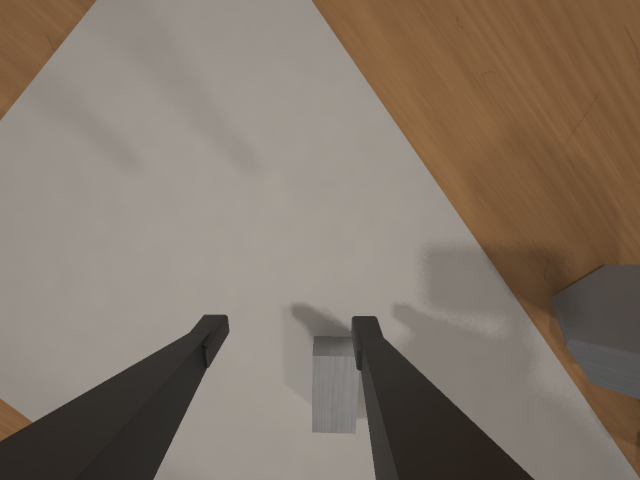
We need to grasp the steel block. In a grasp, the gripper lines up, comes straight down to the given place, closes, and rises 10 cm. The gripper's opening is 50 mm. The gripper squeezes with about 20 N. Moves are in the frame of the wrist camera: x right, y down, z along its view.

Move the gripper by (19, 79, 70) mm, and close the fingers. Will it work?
Yes

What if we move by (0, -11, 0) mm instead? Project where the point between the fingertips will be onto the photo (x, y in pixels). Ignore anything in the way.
(289, 296)

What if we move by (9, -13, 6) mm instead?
(311, 290)
